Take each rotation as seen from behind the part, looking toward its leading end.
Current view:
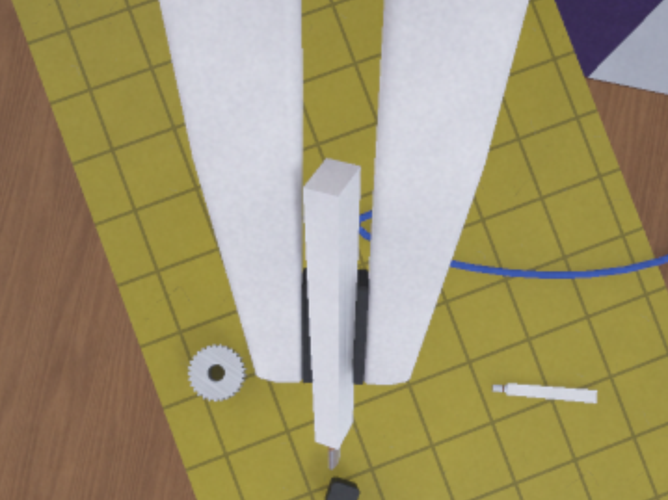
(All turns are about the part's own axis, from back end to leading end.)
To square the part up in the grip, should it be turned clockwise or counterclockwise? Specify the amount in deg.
Counterclockwise, 22°

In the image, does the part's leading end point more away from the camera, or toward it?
Away

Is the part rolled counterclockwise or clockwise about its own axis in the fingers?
Clockwise
